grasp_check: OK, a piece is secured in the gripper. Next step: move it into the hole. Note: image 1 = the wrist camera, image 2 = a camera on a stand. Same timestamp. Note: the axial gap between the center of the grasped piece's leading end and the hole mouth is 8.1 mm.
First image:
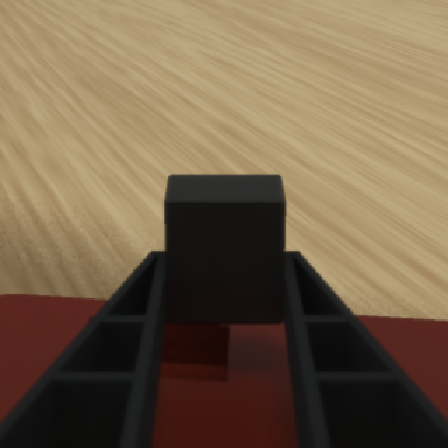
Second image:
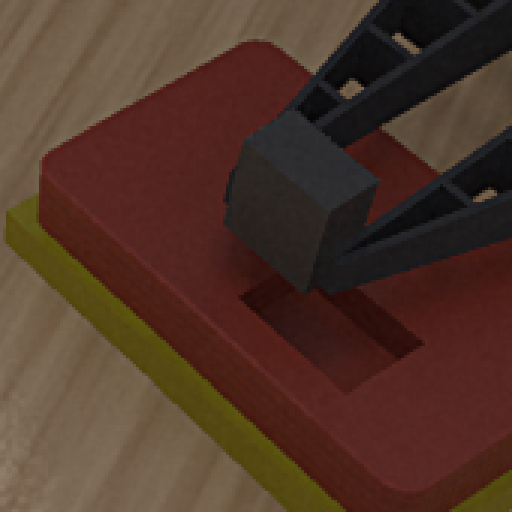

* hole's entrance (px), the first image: (154, 347)
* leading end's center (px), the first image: (224, 309)
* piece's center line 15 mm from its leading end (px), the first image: (224, 228)
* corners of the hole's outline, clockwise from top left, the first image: (89, 317), (229, 325), (227, 382), (70, 372)
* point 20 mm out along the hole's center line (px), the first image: (158, 241)
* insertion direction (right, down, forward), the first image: [-0.05, 0.96, 0.27]
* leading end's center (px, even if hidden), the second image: (286, 246)
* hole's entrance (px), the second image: (329, 320)
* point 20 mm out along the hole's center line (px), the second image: (348, 241)
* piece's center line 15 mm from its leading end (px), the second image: (303, 187)
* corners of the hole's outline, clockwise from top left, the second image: (237, 297), (314, 250), (424, 344), (346, 394)
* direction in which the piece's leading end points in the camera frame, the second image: [0.03, 0.61, 0.79]
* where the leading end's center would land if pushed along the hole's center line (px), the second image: (280, 277)
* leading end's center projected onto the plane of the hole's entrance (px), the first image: (222, 351)

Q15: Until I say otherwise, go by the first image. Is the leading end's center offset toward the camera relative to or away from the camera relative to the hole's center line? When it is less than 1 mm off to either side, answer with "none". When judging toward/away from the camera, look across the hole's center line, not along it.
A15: none

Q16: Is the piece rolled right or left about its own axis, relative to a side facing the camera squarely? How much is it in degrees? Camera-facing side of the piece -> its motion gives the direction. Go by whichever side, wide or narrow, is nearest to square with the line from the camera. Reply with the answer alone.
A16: 0.0°

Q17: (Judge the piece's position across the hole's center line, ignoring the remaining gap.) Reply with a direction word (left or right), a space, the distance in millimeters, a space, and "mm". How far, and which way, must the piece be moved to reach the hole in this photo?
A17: left 11.8 mm

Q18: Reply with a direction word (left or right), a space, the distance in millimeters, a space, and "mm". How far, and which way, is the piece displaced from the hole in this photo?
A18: right 11.8 mm

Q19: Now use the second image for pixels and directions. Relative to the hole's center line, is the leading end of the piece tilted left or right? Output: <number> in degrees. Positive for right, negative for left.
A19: -2.4

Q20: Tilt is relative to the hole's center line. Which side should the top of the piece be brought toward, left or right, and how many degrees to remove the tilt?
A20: Left, 2.4°
